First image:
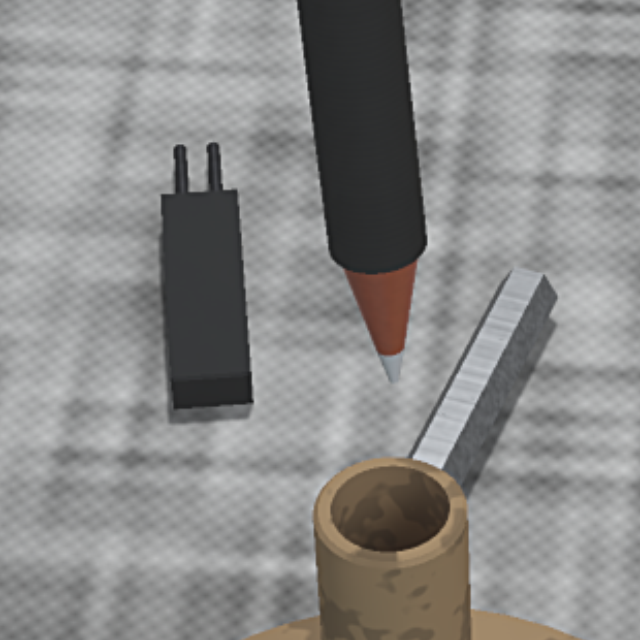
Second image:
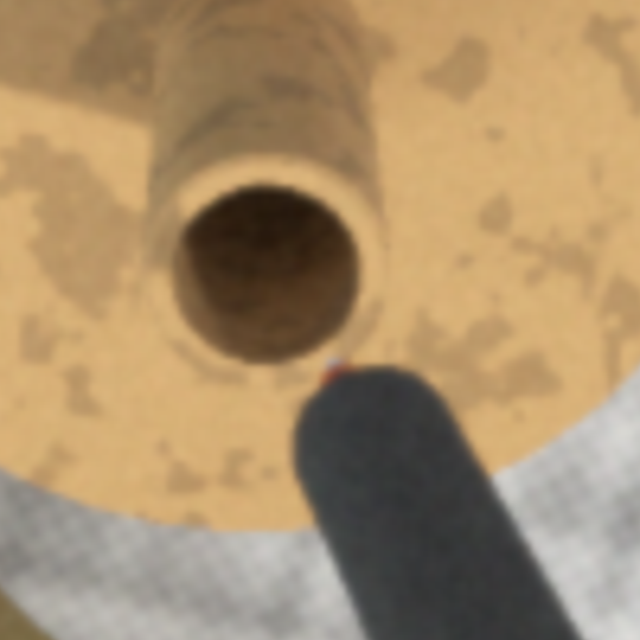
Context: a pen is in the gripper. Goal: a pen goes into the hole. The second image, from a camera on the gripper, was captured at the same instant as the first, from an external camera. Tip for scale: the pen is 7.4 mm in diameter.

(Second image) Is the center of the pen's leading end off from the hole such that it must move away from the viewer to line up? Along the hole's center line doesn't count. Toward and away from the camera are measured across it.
No

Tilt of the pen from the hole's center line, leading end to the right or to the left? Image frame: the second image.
Left

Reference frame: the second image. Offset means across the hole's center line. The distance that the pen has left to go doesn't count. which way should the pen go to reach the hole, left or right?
left

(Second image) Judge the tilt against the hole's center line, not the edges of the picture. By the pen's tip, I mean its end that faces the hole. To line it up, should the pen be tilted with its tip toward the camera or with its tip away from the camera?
Tilt it 2° with its tip toward the camera.

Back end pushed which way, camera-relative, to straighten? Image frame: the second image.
Away from the camera.

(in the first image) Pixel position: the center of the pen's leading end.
(394, 380)

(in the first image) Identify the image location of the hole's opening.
(390, 508)

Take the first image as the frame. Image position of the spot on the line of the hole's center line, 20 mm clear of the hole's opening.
(380, 322)

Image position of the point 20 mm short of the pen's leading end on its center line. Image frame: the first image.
(368, 167)

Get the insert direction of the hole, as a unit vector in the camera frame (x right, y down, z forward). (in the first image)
[0.01, 0.70, 0.72]

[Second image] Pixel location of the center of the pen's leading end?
(333, 366)

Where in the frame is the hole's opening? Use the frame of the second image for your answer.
(266, 274)

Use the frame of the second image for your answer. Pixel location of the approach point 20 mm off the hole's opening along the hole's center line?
(269, 406)

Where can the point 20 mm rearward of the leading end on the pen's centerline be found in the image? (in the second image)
(398, 493)

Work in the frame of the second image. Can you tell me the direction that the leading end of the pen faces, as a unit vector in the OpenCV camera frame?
[-0.26, -0.22, 0.94]

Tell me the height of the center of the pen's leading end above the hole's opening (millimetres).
11

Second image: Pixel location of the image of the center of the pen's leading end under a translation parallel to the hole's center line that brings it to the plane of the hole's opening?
(329, 296)

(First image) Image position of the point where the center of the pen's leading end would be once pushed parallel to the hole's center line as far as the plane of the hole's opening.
(398, 479)

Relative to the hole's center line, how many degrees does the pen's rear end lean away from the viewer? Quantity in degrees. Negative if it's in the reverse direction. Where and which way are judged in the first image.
6

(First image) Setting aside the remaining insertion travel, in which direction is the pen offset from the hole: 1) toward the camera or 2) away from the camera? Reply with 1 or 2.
2

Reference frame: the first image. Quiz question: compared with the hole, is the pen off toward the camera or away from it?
Away from it
